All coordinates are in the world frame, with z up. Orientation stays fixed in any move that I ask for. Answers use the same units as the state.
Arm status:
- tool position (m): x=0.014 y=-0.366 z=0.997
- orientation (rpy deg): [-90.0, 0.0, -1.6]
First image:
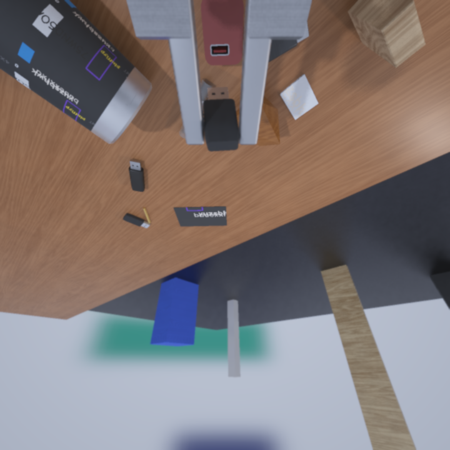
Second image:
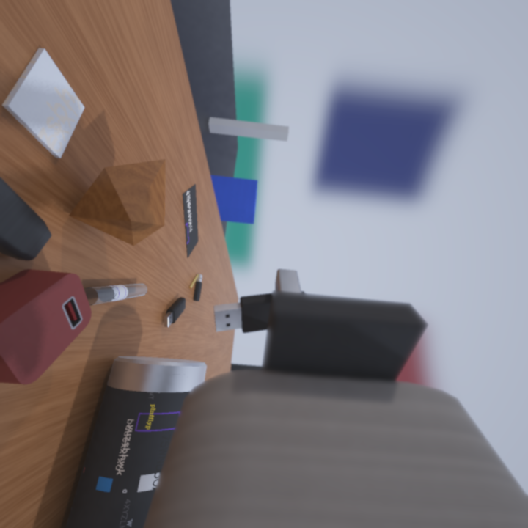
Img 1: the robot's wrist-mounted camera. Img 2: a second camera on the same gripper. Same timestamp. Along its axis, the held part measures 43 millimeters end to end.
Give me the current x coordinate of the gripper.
0.014 m
